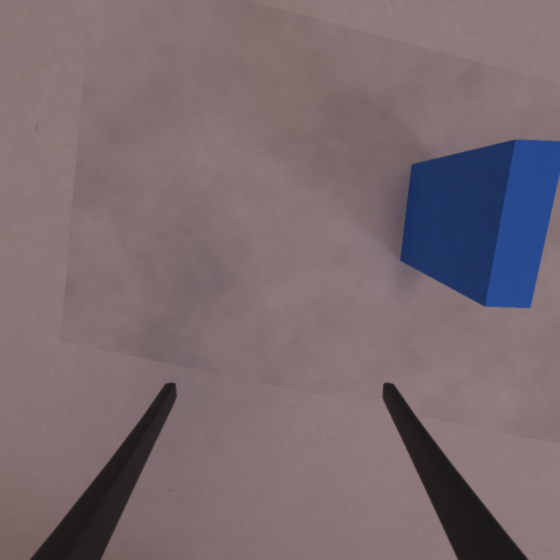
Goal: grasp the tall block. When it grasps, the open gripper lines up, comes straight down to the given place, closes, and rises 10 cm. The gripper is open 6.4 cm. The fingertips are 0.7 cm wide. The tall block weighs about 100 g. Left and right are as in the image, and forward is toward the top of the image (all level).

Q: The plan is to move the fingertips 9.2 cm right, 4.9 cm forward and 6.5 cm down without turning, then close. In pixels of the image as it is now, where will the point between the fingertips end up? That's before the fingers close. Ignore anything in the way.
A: [479, 216]

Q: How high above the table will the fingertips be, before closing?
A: 6.9 cm

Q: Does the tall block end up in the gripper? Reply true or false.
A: true

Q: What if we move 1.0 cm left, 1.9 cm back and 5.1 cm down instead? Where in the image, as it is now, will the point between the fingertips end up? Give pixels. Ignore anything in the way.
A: [259, 366]

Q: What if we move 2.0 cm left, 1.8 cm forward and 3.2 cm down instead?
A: [228, 304]

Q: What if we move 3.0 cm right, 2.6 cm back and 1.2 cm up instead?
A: [382, 492]
